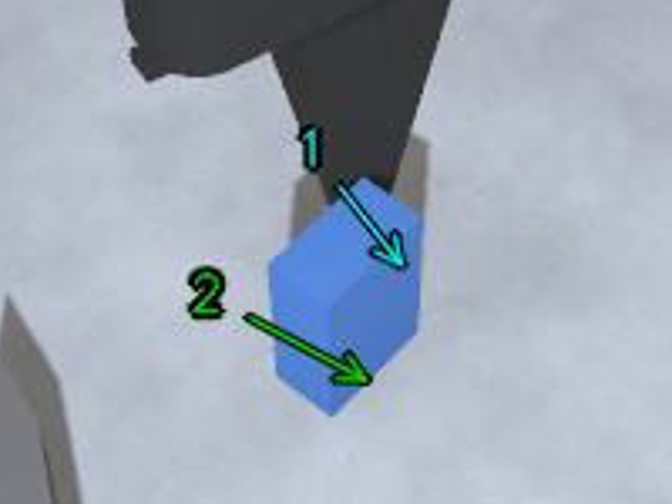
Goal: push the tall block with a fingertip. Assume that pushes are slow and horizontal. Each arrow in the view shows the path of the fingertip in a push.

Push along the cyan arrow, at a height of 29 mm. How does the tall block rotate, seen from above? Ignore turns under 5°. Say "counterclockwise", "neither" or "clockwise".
clockwise
